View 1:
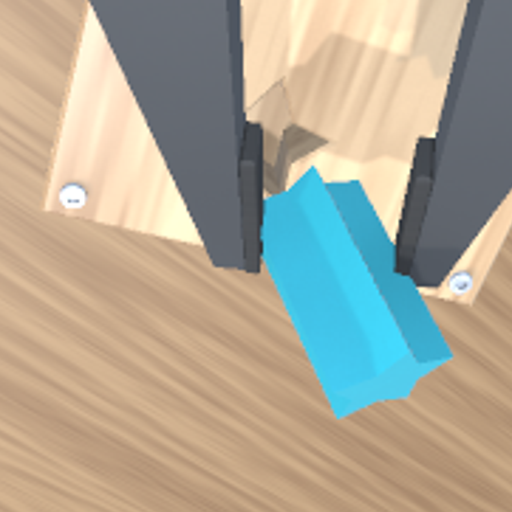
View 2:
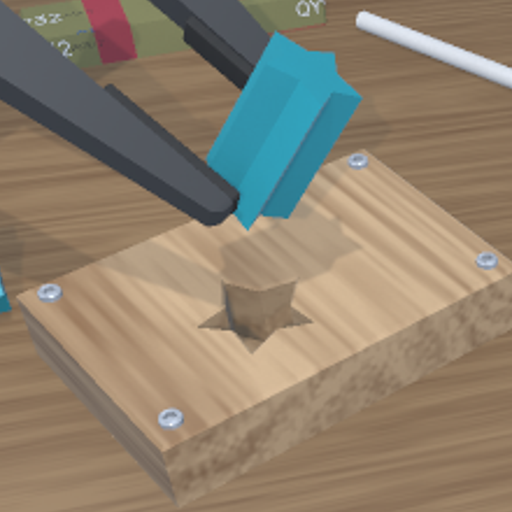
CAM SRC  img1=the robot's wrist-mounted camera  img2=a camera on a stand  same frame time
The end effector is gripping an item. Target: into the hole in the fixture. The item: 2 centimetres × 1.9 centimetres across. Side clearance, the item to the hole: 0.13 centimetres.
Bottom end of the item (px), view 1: (299, 204)
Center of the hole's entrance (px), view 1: (260, 146)
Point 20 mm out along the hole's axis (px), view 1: (270, 197)
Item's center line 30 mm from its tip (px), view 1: (377, 362)
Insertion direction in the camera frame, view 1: [-0.09, -0.54, 0.84]
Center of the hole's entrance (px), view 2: (256, 310)
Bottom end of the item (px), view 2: (240, 195)
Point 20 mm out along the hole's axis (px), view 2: (241, 235)
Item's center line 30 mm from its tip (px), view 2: (303, 85)
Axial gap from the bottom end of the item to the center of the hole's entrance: 26.8 mm
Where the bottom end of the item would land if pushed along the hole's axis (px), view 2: (260, 296)
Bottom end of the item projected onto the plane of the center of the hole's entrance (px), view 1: (282, 134)

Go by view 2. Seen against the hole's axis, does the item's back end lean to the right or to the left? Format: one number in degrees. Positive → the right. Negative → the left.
31

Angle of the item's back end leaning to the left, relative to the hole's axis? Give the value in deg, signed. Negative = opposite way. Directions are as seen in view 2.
-31

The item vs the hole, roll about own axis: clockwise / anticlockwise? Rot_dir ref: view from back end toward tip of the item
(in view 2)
Anticlockwise

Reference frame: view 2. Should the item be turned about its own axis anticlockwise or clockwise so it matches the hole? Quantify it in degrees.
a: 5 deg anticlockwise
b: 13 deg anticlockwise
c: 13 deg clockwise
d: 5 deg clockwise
c

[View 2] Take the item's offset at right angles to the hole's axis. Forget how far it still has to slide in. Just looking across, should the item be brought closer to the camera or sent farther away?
closer

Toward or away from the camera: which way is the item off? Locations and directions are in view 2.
Away from the camera
